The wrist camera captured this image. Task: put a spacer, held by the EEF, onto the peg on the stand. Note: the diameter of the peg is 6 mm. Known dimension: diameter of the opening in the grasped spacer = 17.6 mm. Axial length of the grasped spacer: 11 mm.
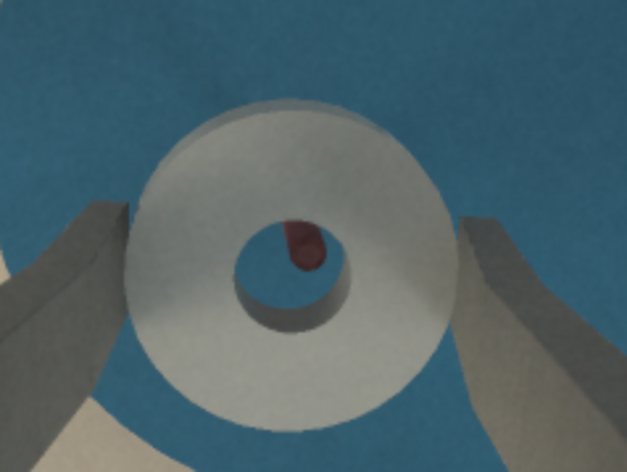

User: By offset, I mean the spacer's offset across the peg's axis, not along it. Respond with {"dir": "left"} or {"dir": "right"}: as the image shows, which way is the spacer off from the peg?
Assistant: {"dir": "left"}
